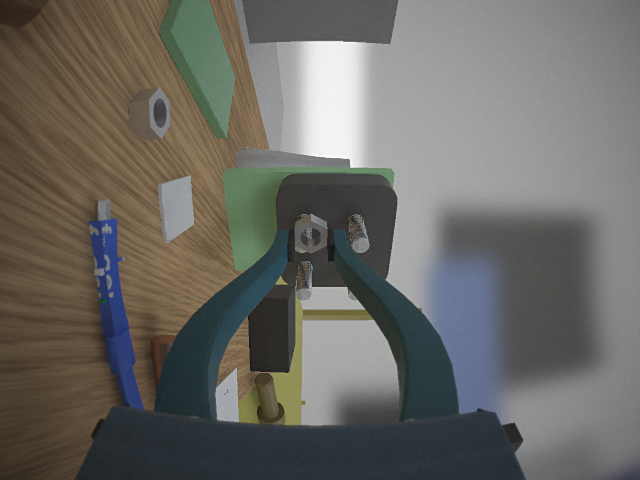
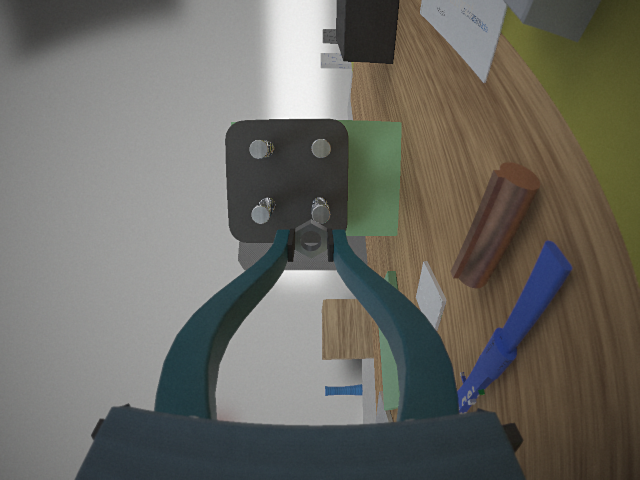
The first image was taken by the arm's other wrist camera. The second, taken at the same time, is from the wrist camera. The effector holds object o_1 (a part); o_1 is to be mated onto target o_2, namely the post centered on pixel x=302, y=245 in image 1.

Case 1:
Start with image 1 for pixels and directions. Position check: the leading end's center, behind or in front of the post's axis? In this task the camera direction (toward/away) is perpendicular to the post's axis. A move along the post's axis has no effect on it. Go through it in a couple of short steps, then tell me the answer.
Leading end at (311,229), post at (302,245)
Gap along the axis ≈ 2.0 mm
Pushed straight on, it lands at (311,227)
Its miss has a component of 18.5 px toward the viewer
Scale that way ≈ 1.63 px/mm
Offset = 18.5 / 1.63 = 11.3 mm
Final answer: In front

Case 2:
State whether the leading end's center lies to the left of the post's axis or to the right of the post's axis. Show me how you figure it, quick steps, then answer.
Leading end at (311,229), post at (302,245)
Gap along the axis ≈ 2.0 mm
Pushed straight on, it lands at (311,227)
Its miss has a component of 8.2 px to the right
Scale that way ≈ 1.88 px/mm
Offset = 8.2 / 1.88 = 4.4 mm
Final answer: Right

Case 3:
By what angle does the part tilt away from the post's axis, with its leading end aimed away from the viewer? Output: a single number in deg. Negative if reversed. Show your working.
If it were straight, the part would be seen about 29° from end-on
It's seen about 27° from end-on
Its rear end leans 29 - 27 = 2° toward the viewer, so its leading end points away from the viewer
Final answer: 2
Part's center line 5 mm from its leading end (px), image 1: (311,234)
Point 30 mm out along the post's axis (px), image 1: (299,279)
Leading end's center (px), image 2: (311,236)
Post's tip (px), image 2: (321,214)
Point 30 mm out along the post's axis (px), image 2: (322,228)
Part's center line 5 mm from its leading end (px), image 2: (311,239)
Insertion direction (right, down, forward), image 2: [-0.01, -0.27, 0.96]
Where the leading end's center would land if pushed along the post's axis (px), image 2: (311,235)
